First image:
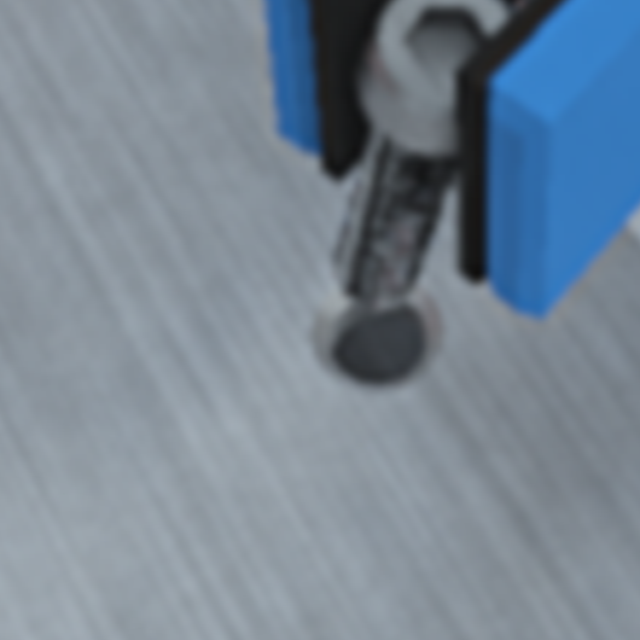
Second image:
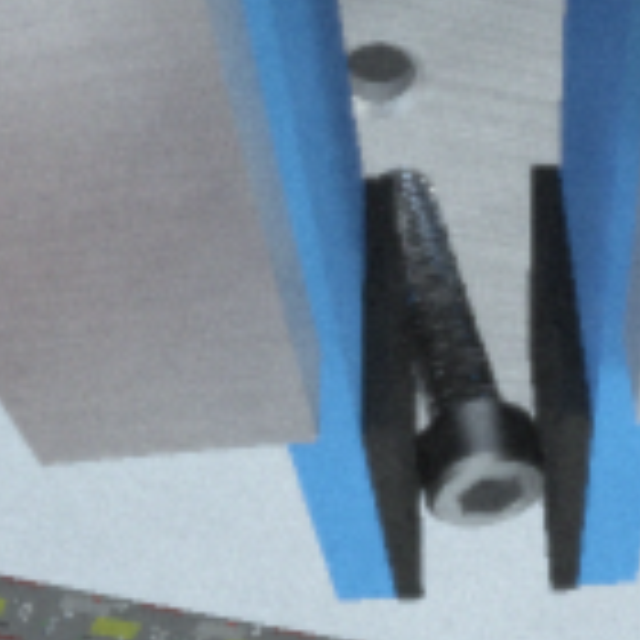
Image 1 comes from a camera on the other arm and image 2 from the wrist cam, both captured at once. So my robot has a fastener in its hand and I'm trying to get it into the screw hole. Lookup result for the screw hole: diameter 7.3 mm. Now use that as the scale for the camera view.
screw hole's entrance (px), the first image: (378,331)
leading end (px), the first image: (375,270)
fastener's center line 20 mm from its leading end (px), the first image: (416,142)
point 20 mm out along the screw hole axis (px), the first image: (369,188)
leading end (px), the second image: (400,190)
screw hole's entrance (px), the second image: (377,80)
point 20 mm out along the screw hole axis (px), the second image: (375,225)
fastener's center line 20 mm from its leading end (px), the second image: (449,357)
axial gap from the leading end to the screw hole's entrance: 13.9 mm
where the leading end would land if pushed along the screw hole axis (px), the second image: (399,94)
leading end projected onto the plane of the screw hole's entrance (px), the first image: (381,365)
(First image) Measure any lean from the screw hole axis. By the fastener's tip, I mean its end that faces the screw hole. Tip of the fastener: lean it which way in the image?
Right
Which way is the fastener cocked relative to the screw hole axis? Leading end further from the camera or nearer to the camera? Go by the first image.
further
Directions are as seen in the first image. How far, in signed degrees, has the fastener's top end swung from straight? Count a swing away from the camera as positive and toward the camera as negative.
-7°
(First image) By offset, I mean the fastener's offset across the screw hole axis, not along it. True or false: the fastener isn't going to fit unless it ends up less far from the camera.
False
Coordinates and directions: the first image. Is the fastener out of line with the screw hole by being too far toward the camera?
Yes
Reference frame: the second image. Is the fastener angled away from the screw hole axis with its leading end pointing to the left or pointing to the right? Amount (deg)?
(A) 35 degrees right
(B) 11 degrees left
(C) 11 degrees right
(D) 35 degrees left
B
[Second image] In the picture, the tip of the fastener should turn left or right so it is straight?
right
